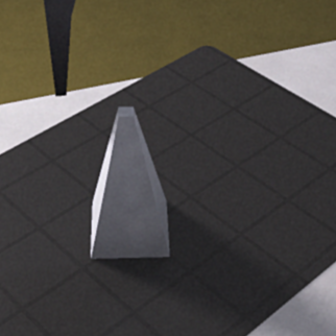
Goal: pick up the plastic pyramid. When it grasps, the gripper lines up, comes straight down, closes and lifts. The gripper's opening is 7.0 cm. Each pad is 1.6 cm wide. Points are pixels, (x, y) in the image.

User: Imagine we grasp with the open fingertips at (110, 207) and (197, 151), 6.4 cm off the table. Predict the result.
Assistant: The fingers miss it, and close on air.
